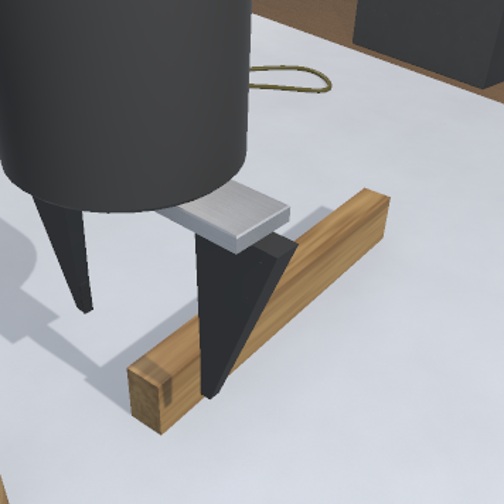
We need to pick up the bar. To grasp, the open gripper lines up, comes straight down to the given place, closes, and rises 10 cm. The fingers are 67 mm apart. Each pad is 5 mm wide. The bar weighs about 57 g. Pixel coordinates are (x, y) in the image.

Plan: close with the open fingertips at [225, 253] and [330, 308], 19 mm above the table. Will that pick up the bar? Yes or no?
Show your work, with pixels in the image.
Way in: clear.
The fingers overlap it by 10 mm from their tips.
Width at the pads: 17 mm
Once gripped, the pads press on it head-on.
Weight: about 57 g
Center of mass: [280, 289], 1 mm horizontally from the middle of where it's gripped
The pads can hold that.
Answer: Yes
